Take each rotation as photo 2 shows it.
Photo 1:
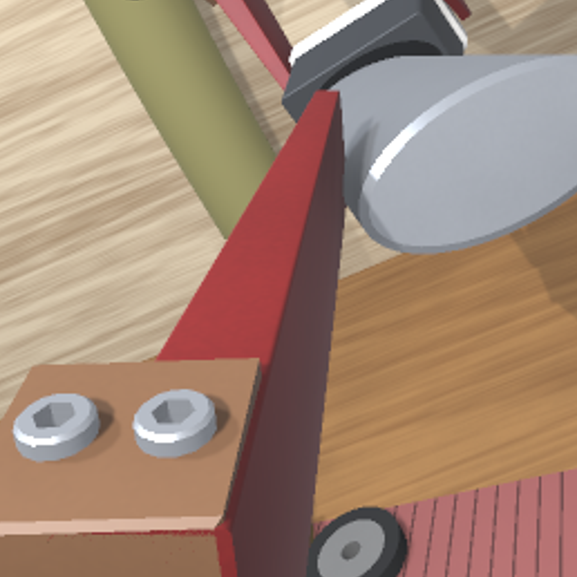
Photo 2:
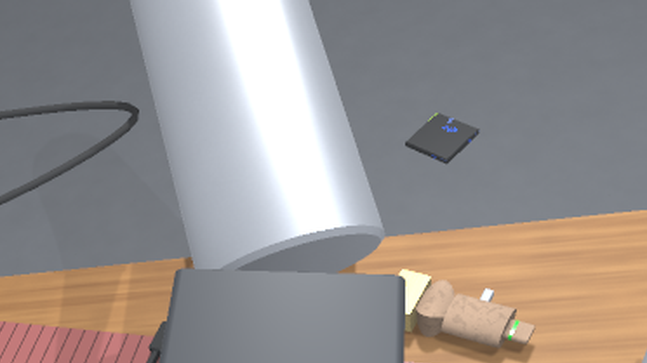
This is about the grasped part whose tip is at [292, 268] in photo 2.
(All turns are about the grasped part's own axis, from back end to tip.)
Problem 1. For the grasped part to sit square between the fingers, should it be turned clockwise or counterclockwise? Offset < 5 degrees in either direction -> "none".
counterclockwise
